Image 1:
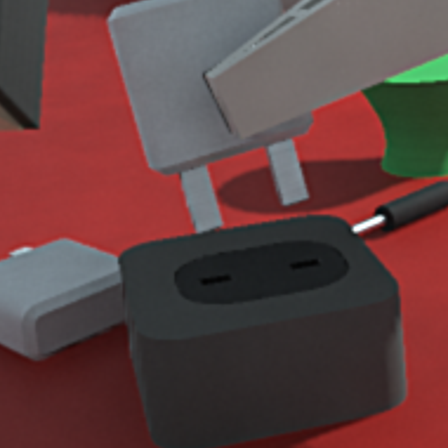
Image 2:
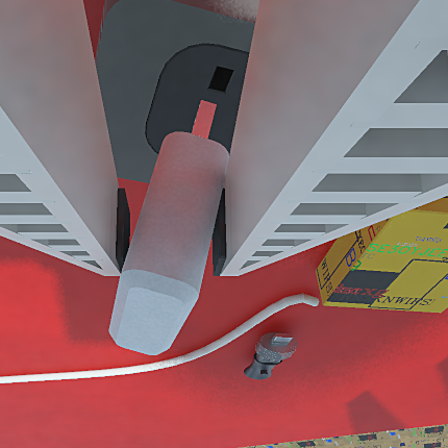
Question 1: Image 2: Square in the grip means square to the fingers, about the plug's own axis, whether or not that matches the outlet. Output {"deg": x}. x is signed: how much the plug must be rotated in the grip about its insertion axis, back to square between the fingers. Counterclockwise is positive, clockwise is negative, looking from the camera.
{"deg": 11}
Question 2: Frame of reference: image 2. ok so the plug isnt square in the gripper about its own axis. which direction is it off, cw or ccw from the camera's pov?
cw
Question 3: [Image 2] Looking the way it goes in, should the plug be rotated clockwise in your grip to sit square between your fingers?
No
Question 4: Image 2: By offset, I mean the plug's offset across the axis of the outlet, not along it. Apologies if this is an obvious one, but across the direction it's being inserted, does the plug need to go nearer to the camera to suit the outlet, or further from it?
further
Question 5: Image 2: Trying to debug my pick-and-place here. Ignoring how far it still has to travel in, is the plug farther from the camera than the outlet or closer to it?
Closer
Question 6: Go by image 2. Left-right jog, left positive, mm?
-3.8 mm
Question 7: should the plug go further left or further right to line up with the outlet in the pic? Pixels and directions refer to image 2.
further right
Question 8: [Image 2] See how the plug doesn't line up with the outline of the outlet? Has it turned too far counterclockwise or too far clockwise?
counterclockwise
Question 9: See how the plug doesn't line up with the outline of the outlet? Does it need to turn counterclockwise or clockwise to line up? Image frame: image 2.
clockwise
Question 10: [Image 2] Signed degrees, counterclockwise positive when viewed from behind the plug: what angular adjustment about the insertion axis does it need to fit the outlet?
-4
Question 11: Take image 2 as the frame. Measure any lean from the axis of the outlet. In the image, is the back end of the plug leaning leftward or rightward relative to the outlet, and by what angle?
Leftward, 14°
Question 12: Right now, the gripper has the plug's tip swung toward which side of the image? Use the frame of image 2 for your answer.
Right
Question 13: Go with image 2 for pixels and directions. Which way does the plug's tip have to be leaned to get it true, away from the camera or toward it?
Away
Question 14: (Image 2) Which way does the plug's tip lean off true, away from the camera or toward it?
Toward
